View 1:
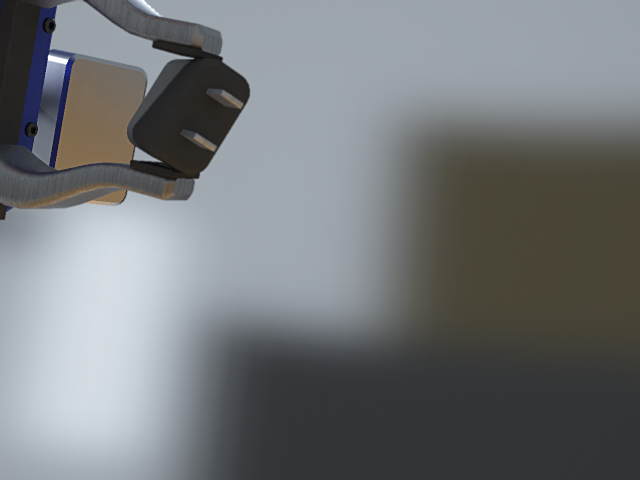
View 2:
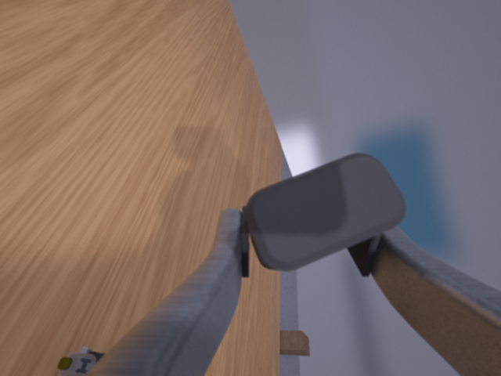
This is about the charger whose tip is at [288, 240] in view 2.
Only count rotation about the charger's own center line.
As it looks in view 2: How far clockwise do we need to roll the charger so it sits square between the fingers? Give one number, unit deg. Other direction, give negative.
21
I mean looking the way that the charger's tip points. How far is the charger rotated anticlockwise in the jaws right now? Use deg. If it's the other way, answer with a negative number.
21
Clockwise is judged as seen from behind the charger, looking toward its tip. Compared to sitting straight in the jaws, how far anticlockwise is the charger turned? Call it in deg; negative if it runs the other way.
21
